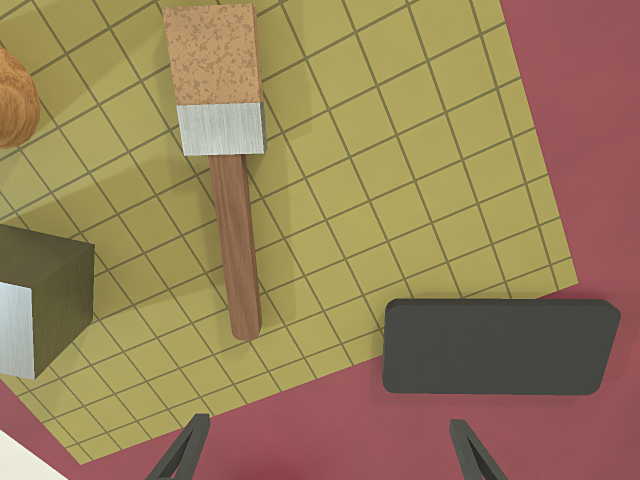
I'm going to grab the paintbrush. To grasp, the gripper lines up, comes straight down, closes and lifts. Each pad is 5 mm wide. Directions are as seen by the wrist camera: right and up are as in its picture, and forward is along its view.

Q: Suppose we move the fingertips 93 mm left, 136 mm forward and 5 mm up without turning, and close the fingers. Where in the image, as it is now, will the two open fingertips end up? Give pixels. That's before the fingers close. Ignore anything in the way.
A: [125, 321] and [243, 323]

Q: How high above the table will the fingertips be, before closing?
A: 5 mm

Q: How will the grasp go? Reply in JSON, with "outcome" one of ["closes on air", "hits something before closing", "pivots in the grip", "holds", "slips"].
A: {"outcome": "hits something before closing"}

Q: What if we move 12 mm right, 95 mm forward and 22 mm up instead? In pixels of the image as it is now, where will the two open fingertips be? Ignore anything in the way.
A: [276, 306] and [416, 308]

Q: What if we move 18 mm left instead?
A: [155, 419] and [394, 425]
